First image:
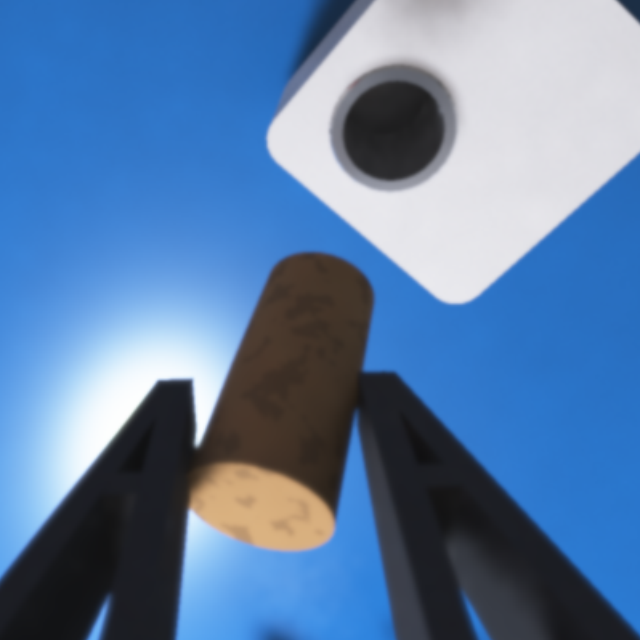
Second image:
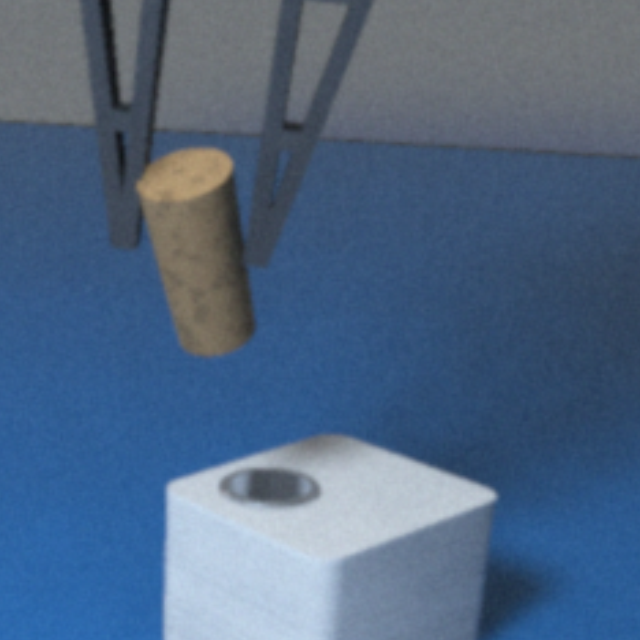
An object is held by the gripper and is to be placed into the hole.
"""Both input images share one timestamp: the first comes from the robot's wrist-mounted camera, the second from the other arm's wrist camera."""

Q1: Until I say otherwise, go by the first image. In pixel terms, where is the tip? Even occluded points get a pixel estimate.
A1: x=320, y=292

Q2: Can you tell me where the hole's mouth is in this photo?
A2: x=393, y=132

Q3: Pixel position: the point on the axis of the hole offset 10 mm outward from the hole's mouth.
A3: x=396, y=146

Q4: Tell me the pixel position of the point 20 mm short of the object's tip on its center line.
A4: x=288, y=401

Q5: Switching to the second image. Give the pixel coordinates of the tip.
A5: x=217, y=332

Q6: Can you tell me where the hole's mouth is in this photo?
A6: x=269, y=485

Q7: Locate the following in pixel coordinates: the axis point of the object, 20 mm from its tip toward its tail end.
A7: x=199, y=247

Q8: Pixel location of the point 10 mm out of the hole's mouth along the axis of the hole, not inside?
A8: x=272, y=442

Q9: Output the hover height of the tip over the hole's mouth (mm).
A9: 37.9 mm

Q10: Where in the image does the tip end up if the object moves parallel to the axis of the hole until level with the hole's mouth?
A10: x=210, y=506

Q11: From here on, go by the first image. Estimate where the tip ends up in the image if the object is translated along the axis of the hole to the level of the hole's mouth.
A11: x=326, y=207

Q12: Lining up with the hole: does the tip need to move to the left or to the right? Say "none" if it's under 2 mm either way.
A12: right

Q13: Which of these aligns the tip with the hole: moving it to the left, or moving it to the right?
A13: right

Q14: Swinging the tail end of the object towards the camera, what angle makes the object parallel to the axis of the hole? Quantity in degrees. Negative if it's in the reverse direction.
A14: 19

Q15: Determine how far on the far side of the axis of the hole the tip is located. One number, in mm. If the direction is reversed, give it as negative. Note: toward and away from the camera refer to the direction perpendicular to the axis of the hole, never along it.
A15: 12.9

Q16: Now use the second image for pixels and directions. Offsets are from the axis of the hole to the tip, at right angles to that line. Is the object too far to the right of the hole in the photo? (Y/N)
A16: N
